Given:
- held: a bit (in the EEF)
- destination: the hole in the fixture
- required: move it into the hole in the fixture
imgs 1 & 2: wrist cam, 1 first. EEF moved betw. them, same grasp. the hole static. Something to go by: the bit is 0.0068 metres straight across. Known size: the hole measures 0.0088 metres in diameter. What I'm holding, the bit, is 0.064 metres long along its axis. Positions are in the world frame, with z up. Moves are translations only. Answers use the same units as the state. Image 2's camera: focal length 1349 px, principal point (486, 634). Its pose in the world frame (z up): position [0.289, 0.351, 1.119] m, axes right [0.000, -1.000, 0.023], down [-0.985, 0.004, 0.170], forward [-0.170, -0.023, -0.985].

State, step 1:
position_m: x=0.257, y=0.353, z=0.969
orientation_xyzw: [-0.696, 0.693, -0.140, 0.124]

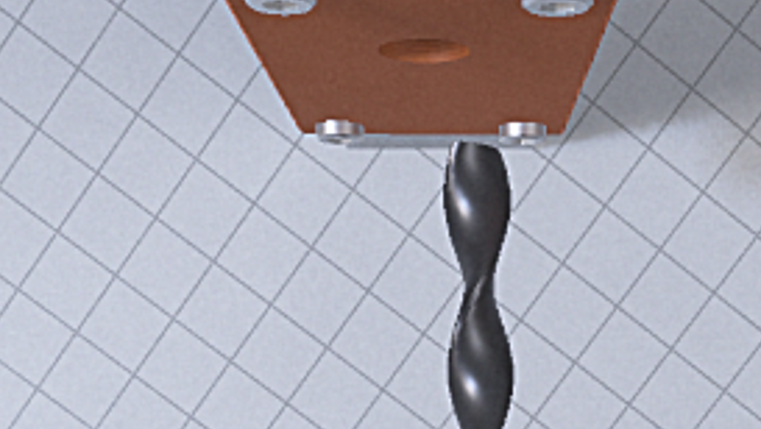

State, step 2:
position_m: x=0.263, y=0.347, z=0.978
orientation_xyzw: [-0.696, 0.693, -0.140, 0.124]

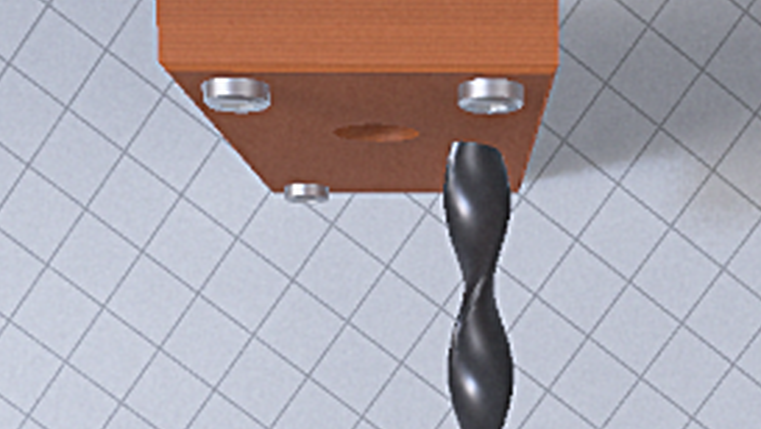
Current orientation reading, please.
[-0.696, 0.693, -0.140, 0.124]

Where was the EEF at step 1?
x=0.257, y=0.353, z=0.969
